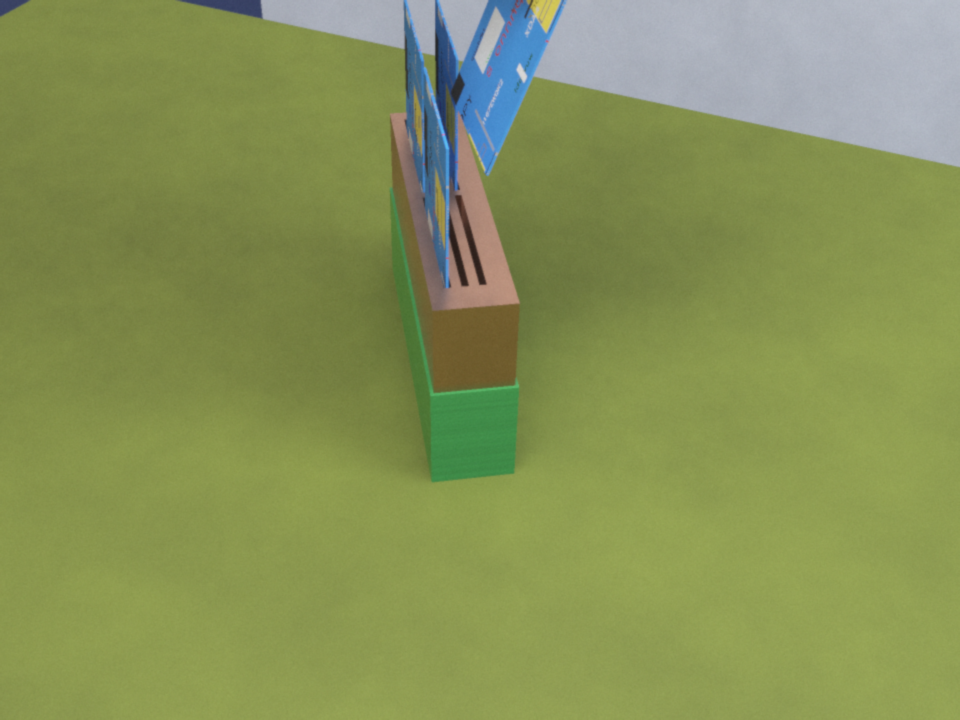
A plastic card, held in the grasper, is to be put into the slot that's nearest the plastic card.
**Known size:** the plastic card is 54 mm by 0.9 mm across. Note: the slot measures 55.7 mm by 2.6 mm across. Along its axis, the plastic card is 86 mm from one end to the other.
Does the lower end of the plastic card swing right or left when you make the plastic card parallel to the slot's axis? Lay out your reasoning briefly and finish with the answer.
Lower end at (468, 132)
30 mm back along its center line: (503, 49)
If it were straight, that would be at (469, 45)
The difference has a component of 34.5 px right
At about 3.23 px/mm, that's 34.5 / 3.23 = 10.7 mm
Its back end leans asin(10.7 / 30) = 21° that way, so its lower end points left
Final answer: Right
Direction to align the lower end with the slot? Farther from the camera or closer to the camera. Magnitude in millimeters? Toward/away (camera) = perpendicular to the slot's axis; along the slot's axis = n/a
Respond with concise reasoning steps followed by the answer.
Lower end at (468, 132), slot at (469, 237)
Gap along the axis ≈ 41.4 mm
Pushed straight in, it lands at (466, 238)
Its miss has a component of 0.7 px closer to the camera
Scale that way ≈ 1.62 px/mm
Offset = 0.7 / 1.62 = 0.4 mm
Final answer: Farther, 0.4 mm
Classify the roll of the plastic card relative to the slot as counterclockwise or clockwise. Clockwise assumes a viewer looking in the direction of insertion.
Counterclockwise
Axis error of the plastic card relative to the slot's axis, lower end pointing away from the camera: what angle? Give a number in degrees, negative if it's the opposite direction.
-5
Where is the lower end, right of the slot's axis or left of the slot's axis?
Left
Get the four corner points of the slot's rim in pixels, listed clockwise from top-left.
(454, 195), (461, 194), (487, 284), (479, 285)
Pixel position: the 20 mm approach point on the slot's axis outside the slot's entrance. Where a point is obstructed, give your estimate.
(470, 188)
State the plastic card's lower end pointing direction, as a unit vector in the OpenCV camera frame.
[-0.37, 0.75, 0.54]
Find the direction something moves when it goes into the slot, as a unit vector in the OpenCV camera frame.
[-0.02, 0.76, 0.65]
